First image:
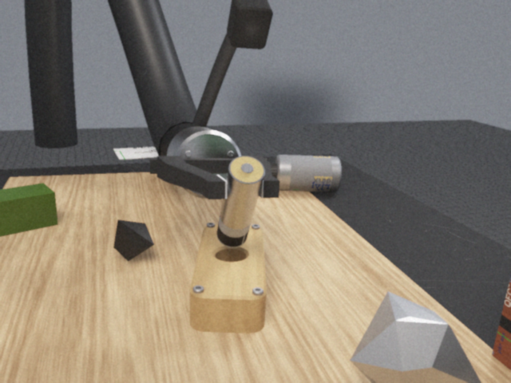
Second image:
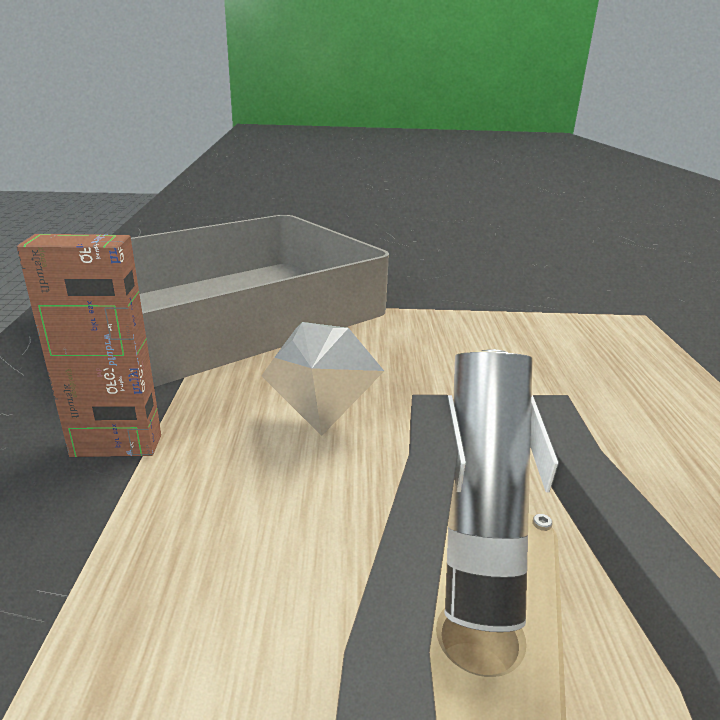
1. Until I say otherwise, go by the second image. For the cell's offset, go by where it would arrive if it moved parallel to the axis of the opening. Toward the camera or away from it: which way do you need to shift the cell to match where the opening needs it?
Away

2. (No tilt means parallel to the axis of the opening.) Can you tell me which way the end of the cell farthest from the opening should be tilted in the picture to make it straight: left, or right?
Right

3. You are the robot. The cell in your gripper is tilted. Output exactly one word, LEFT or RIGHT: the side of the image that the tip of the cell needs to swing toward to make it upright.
LEFT

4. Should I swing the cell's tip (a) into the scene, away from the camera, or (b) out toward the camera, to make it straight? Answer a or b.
a
